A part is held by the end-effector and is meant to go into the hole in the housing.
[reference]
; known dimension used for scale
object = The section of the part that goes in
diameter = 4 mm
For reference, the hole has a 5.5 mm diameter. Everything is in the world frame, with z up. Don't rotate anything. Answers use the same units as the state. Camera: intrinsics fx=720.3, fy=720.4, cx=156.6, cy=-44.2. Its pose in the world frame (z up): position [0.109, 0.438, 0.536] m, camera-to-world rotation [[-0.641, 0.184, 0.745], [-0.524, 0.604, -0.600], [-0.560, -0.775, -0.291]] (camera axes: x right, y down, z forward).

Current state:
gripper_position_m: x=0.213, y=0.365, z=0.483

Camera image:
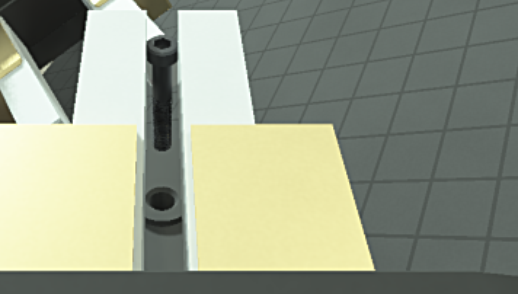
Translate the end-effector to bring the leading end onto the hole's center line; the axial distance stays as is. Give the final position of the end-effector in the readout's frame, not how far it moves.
x=0.212, y=0.366, z=0.483
